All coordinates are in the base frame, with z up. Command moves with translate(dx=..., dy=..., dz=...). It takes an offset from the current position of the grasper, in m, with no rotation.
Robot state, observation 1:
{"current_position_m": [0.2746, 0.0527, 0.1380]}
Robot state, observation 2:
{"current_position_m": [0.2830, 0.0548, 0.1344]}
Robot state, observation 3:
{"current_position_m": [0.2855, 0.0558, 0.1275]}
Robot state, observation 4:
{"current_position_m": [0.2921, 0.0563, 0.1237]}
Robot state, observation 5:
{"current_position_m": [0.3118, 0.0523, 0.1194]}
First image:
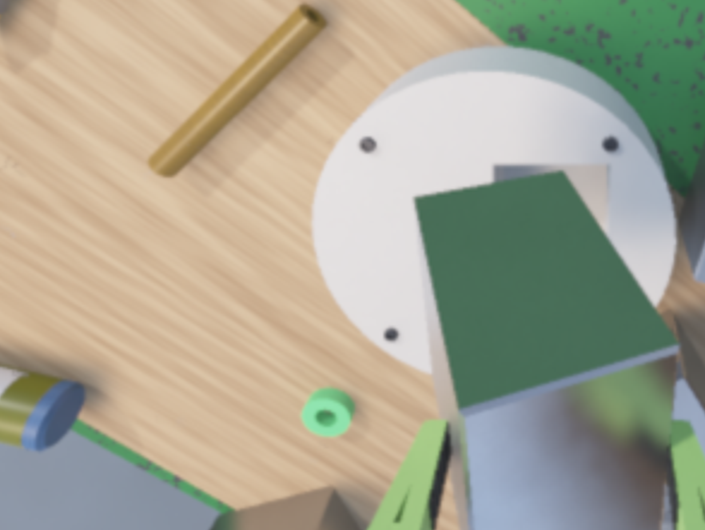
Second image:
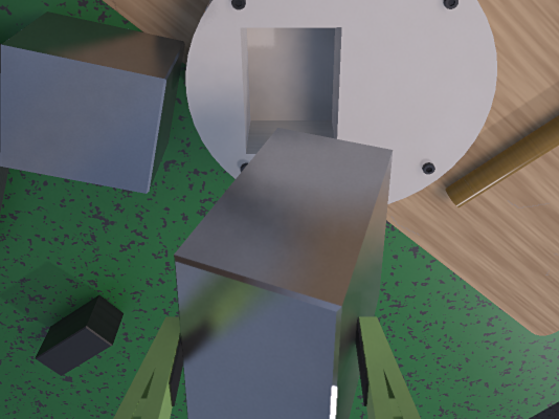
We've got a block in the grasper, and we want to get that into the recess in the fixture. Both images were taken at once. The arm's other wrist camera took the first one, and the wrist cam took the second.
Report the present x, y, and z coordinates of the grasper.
[0.3118, 0.0523, 0.1194]
